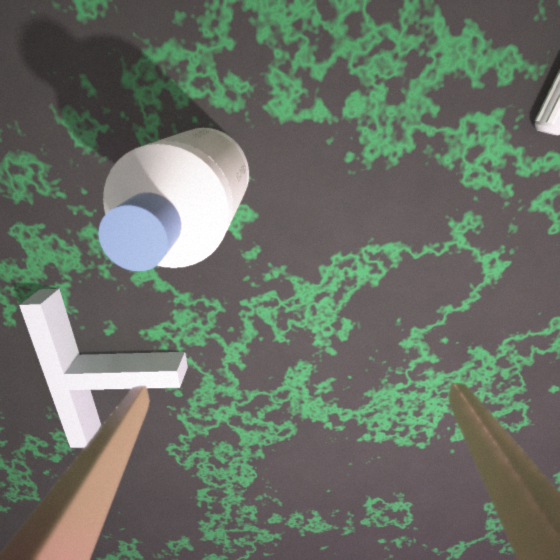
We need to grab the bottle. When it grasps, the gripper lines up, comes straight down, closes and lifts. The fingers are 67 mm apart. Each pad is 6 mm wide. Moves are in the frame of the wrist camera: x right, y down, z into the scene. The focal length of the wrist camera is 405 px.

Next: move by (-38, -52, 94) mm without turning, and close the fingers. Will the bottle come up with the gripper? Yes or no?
No

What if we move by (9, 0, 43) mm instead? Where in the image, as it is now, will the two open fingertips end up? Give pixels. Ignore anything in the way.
(217, 357) and (421, 354)

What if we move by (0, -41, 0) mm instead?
(148, 213) and (449, 206)

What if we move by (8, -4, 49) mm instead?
(215, 341) and (411, 338)
